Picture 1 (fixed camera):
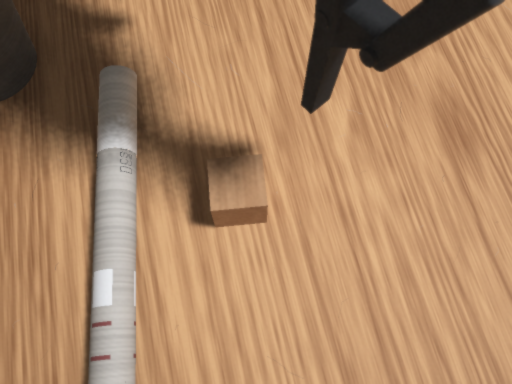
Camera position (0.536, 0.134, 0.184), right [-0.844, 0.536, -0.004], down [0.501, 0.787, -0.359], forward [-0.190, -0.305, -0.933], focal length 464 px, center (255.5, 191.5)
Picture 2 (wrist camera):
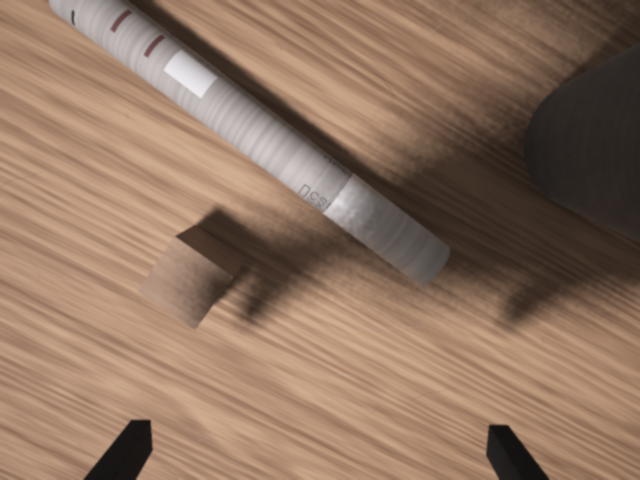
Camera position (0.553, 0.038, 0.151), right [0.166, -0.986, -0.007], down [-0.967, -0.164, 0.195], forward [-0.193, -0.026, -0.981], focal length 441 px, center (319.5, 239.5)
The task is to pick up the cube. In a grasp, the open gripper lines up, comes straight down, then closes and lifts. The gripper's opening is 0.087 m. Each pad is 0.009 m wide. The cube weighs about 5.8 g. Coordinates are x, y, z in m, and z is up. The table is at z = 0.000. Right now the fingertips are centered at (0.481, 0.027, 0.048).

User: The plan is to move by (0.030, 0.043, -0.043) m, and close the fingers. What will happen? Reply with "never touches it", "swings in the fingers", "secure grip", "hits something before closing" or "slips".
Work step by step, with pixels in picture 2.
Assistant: Open fingertips: (81, 258) and (337, 262)
Their height above the table: 0.006 m
Way in: clear.
The fingers overlap it by 0.016 m from their tips.
Width at the pads: 0.027 m
Once gripped, the pads press on it about 10° from head-on.
Weight: about 5.8 g
Center of mass: (195, 274), 0.004 m horizontally from the middle of where it's gripped
The pads can hold that.
Answer: secure grip

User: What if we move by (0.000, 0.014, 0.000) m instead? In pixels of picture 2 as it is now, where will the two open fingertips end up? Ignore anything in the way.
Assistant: (98, 427) and (434, 432)
